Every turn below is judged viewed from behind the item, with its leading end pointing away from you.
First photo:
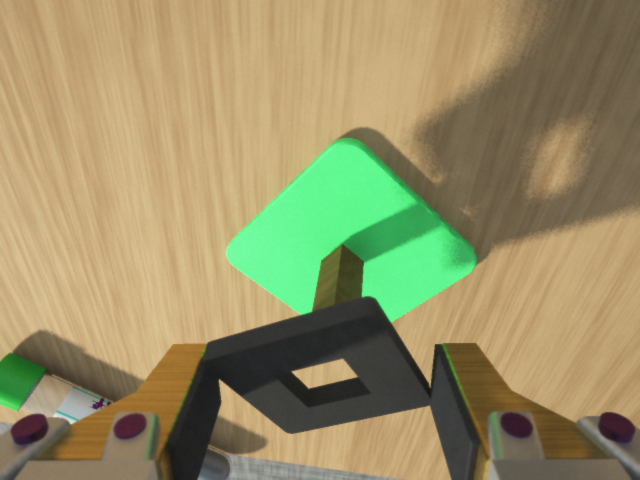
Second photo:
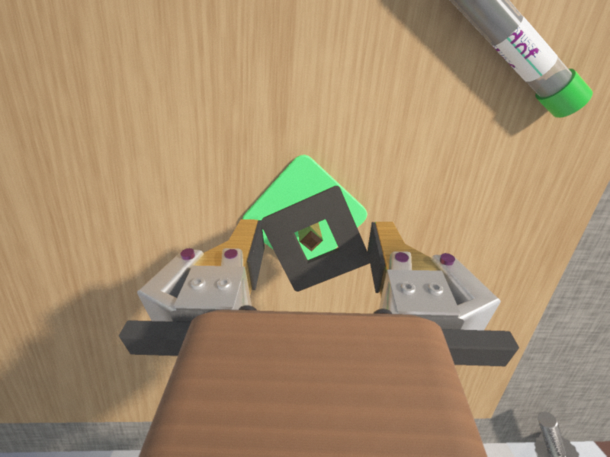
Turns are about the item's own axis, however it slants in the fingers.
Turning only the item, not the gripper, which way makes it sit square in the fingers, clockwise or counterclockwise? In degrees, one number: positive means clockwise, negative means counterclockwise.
25
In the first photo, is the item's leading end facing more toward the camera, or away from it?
Away
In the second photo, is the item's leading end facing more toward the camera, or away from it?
Away
